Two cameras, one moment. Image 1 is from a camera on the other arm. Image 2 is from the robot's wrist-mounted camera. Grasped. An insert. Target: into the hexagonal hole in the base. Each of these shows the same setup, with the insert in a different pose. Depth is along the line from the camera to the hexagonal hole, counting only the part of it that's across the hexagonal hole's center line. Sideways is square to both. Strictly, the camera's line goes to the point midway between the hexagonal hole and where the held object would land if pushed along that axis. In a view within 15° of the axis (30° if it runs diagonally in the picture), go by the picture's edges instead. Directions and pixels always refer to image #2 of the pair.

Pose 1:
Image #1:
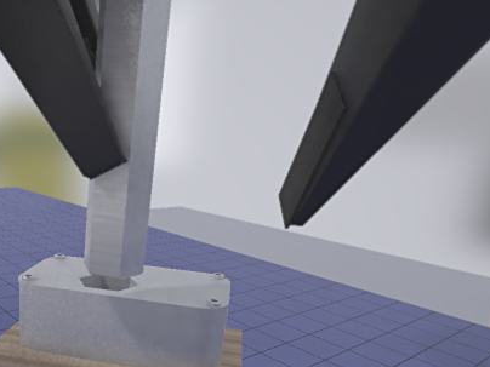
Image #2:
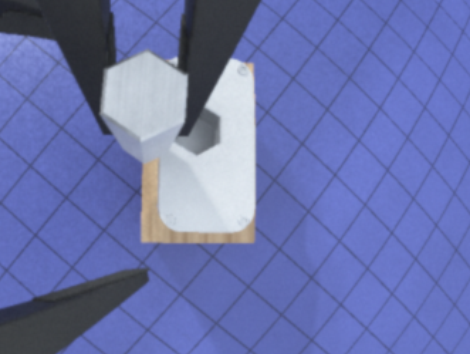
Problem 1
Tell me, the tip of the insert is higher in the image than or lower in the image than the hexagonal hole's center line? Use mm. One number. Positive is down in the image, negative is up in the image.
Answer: 7
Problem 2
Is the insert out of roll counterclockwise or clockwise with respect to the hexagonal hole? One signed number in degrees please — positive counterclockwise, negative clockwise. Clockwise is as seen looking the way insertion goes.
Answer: -4
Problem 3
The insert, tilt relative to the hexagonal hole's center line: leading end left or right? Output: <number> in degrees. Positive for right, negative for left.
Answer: 1
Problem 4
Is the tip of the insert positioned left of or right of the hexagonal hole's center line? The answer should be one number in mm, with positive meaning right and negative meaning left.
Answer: -24
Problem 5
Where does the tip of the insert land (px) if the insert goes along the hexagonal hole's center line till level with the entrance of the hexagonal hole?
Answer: (146, 142)

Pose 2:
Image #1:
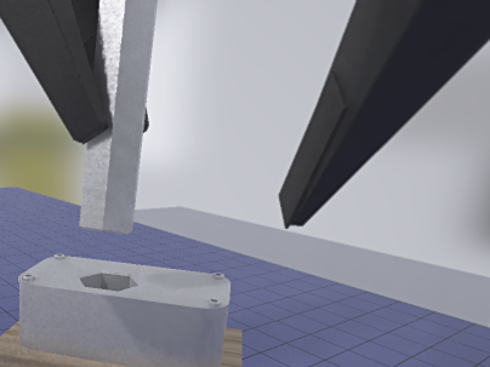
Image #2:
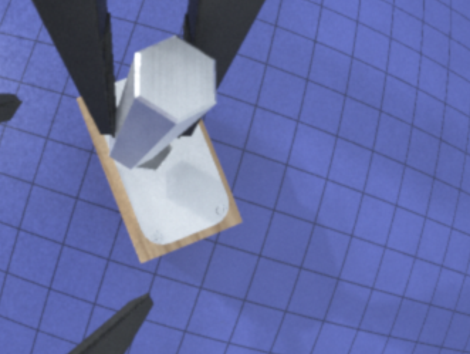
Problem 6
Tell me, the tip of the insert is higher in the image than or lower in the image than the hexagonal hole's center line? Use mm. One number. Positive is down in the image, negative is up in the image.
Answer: 3
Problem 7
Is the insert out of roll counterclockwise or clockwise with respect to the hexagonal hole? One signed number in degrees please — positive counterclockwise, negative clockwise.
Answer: -23
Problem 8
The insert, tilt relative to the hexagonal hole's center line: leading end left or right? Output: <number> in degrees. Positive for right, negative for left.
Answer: -9
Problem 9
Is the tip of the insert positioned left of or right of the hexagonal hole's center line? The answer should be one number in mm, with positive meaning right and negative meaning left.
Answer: -7
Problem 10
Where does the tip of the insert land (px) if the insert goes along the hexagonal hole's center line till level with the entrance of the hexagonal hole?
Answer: (132, 150)

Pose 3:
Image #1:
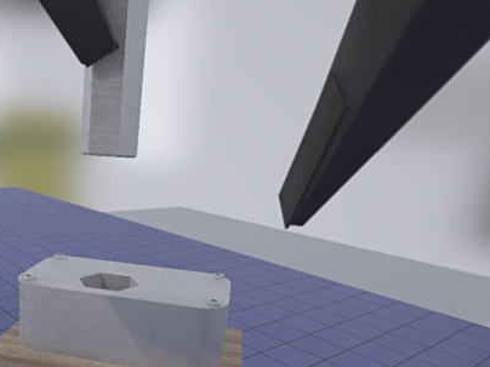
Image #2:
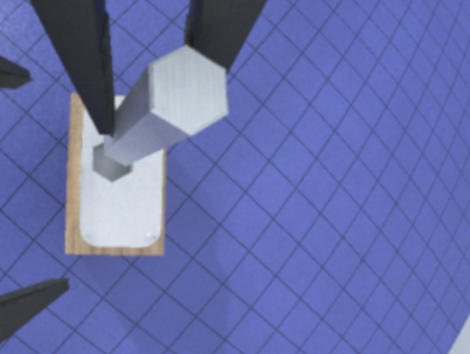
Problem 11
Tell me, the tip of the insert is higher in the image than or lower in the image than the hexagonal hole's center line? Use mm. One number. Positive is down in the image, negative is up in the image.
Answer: -3
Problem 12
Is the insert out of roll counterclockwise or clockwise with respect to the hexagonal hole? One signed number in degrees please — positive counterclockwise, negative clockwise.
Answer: 3
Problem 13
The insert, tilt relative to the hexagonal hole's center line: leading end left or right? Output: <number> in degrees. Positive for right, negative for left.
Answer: -3
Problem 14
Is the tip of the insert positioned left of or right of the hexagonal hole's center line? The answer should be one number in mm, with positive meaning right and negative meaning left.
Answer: 0
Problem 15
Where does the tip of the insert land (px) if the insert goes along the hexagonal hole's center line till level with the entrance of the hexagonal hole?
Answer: (114, 154)

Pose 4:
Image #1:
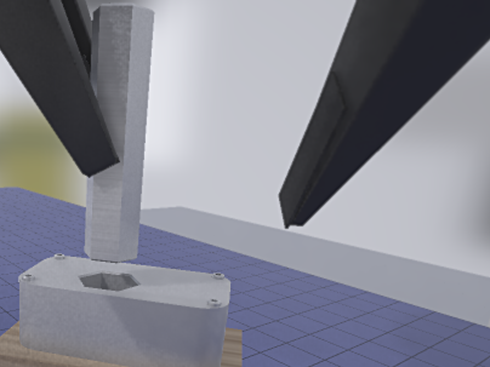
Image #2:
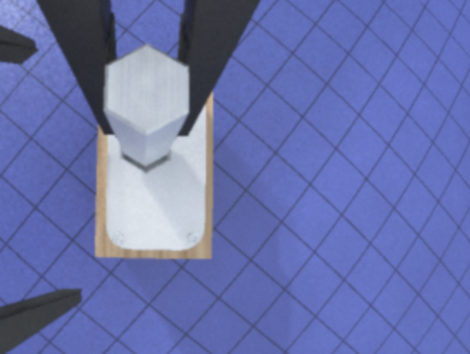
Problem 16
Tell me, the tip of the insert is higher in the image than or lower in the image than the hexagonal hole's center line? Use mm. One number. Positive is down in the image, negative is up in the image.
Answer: 0
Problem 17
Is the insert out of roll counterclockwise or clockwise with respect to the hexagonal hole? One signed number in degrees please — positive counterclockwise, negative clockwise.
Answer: 0
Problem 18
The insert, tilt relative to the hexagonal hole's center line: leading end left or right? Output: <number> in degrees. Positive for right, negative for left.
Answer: 0
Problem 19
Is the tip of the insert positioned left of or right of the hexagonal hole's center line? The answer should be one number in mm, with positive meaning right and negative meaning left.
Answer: 0
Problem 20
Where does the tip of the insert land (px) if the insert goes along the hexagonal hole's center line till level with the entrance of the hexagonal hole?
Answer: (145, 144)

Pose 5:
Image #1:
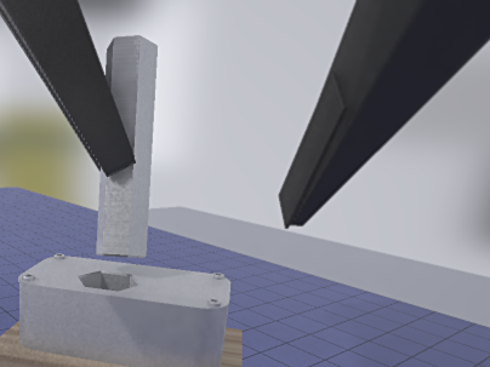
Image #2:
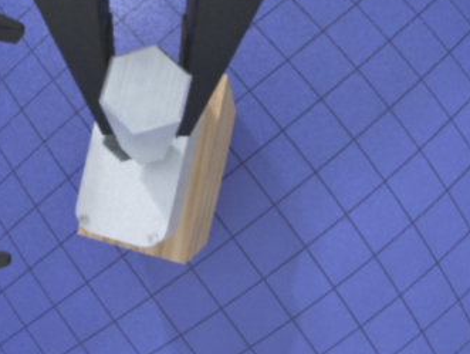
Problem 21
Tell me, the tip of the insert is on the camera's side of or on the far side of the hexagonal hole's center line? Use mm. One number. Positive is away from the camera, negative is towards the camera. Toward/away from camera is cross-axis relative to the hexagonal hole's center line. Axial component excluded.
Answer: -11
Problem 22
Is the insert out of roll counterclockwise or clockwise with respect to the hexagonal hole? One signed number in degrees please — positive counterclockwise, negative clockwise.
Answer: -1
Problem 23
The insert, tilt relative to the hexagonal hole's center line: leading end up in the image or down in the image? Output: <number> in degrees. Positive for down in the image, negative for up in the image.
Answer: 7
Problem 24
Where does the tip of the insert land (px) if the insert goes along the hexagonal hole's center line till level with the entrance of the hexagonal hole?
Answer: (149, 143)
